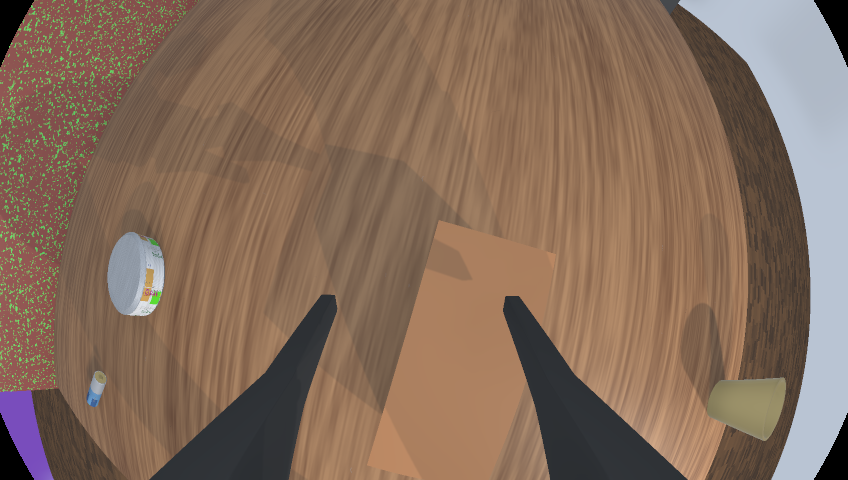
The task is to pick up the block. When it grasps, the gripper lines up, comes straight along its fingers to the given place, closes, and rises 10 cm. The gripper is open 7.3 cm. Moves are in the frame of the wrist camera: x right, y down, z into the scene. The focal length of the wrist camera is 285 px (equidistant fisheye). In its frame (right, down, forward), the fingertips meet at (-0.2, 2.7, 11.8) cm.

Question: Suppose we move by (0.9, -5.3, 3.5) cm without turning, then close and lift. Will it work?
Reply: No
